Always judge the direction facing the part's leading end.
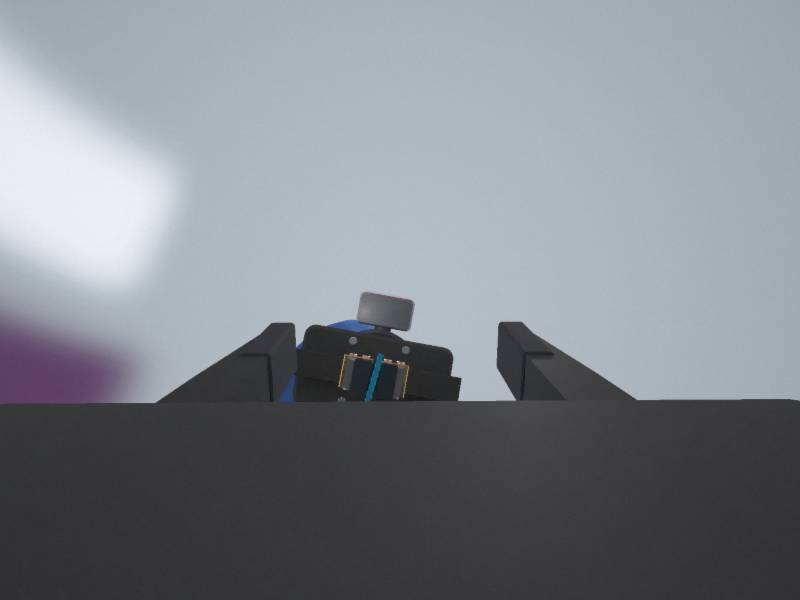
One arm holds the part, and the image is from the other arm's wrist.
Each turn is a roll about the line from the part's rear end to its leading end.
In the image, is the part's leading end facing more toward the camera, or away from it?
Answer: Toward

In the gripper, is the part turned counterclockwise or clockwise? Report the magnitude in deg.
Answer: Clockwise, 6°

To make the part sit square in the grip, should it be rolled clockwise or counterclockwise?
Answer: Counterclockwise
